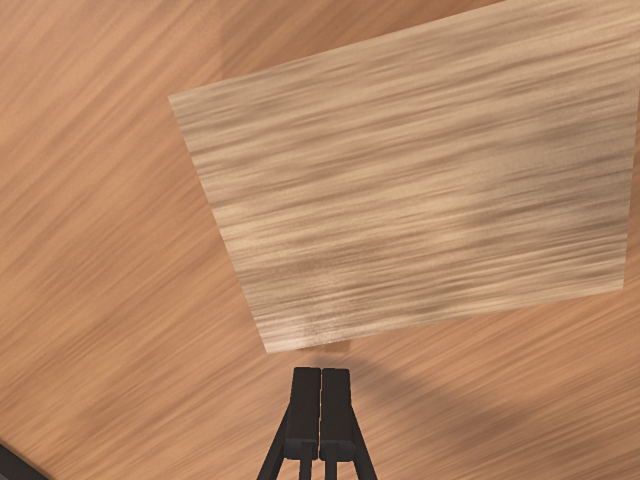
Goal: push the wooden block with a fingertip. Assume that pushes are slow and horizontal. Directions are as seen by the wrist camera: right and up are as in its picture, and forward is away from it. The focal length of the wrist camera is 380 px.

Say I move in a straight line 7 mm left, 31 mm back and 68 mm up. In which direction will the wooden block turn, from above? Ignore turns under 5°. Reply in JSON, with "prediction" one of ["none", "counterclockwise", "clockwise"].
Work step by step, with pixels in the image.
The push goes from (321, 376) to (298, 176).
In the image, it goes mostly up.
The center of mass is at (400, 176). Projected to the push's height, it's at (393, 166).
The push's line passes left of the center of mass.
Pushing up, left of the center of mass, turns it clockwise.
Answer: {"prediction": "clockwise"}

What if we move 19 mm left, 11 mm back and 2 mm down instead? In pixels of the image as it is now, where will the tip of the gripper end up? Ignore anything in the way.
(264, 394)
